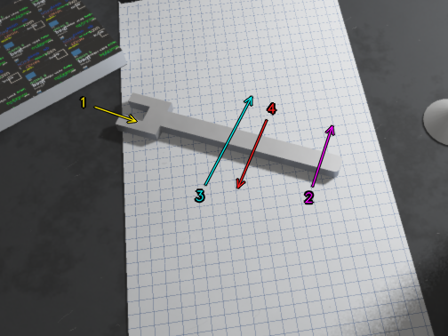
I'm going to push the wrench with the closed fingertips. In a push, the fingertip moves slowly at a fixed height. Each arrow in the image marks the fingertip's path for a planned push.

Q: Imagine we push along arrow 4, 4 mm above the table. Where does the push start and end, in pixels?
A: From [266, 120] to [238, 187]

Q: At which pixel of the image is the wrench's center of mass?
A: [219, 136]

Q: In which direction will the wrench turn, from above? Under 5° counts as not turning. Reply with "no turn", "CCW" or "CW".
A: CW
